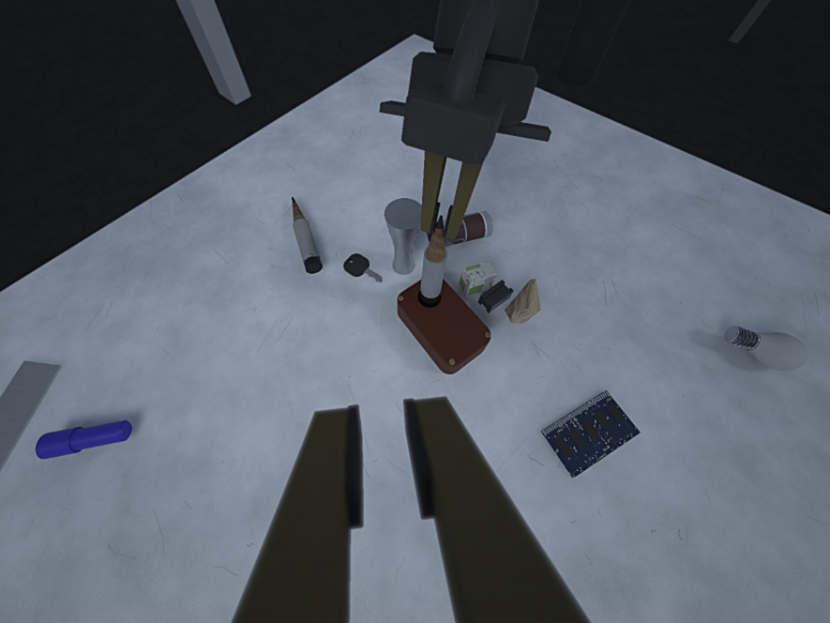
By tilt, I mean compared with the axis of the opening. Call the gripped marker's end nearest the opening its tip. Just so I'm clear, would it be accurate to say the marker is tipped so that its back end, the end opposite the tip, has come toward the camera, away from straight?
No

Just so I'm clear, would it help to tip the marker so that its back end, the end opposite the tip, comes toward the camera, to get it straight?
Yes
